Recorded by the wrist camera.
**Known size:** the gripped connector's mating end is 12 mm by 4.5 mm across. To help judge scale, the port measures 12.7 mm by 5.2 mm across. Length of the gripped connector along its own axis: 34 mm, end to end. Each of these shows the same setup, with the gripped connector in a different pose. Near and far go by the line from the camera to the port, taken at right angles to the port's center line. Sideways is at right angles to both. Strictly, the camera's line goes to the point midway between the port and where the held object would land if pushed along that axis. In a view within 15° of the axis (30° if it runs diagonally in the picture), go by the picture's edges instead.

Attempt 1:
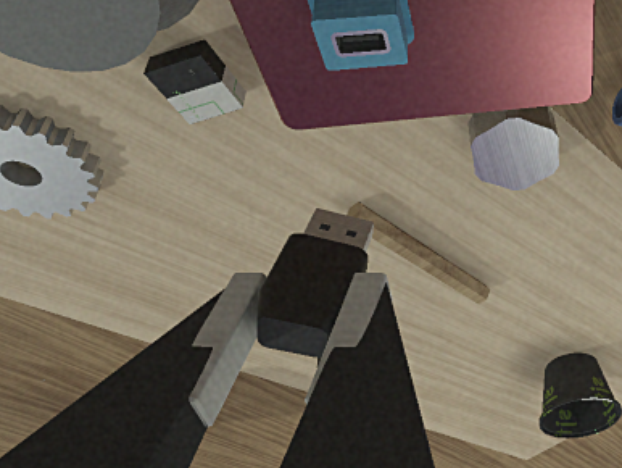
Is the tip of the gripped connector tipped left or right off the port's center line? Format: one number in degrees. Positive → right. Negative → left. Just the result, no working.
13
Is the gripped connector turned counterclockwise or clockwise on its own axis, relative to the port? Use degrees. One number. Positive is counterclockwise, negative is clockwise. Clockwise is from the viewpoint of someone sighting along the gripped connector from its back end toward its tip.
-18
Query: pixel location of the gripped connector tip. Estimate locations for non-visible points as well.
(344, 222)
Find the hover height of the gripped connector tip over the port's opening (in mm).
67.6

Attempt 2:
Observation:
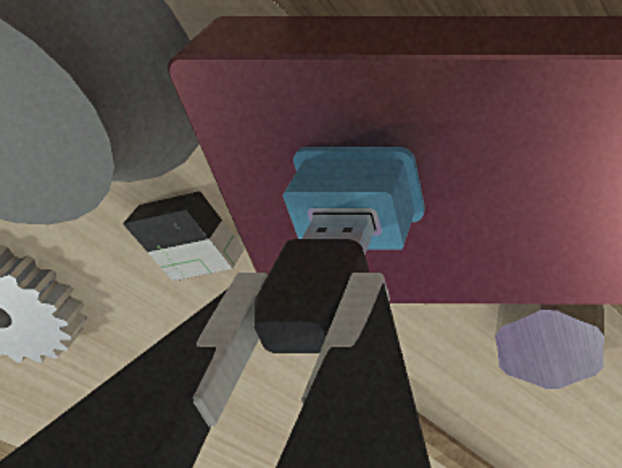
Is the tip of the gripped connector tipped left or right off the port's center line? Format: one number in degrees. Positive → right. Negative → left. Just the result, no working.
0
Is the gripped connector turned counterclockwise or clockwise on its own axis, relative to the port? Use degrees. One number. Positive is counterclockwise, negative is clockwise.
0
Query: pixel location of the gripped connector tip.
(344, 222)
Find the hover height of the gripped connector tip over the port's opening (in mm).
0.2

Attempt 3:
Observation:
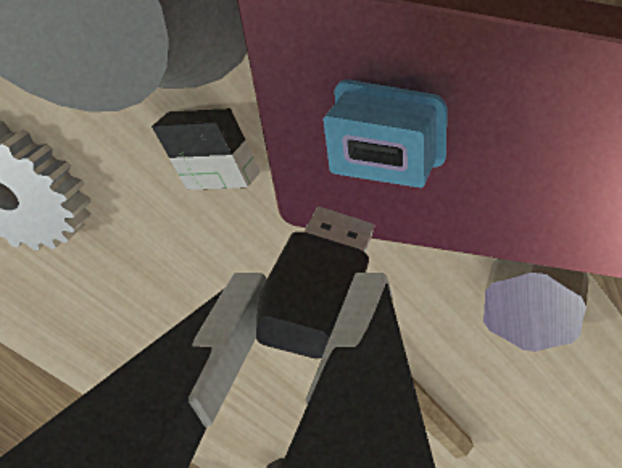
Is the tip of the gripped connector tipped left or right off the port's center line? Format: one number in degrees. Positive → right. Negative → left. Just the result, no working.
-3
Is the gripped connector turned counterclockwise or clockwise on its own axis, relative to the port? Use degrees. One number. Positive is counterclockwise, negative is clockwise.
-15
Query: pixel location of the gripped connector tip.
(344, 222)
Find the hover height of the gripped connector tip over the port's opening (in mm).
21.0

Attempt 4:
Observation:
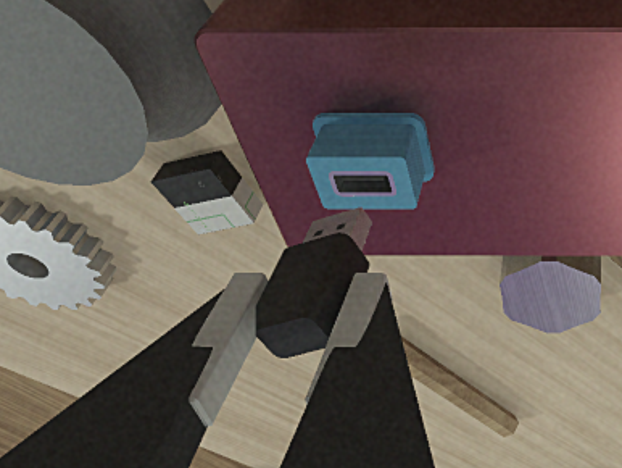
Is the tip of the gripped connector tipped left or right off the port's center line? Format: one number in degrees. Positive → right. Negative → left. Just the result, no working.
1
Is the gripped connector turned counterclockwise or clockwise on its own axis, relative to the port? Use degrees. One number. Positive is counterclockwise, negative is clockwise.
18
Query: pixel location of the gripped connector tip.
(342, 221)
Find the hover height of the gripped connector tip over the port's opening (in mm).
16.6
